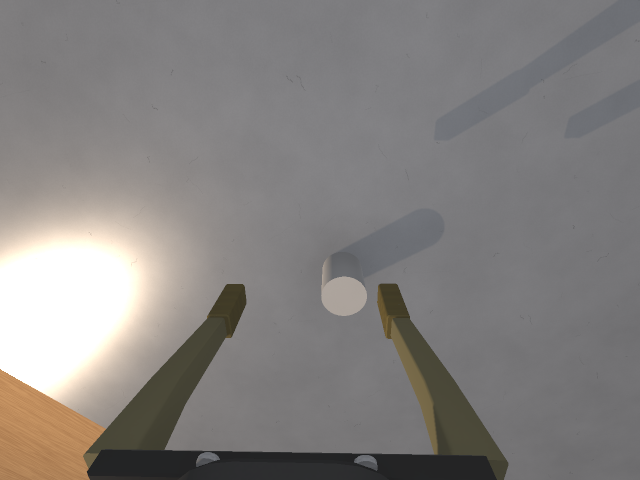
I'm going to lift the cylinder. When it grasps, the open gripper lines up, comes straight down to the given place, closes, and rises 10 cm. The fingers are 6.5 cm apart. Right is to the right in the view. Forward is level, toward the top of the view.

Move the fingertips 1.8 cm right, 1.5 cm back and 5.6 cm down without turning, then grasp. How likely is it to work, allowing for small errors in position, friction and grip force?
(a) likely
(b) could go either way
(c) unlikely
b
